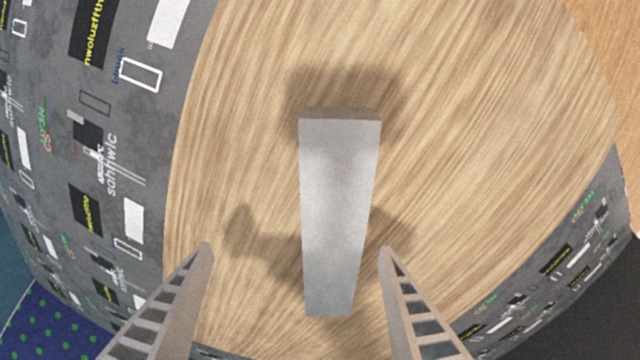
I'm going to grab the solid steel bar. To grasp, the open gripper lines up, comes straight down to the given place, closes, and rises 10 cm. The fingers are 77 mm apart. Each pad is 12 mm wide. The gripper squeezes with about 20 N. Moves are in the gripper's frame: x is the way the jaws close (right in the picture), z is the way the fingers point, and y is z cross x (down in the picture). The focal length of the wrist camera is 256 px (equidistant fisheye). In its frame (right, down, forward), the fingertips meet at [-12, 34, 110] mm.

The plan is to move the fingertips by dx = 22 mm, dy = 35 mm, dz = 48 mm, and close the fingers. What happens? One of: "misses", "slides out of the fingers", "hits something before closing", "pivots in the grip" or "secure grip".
secure grip
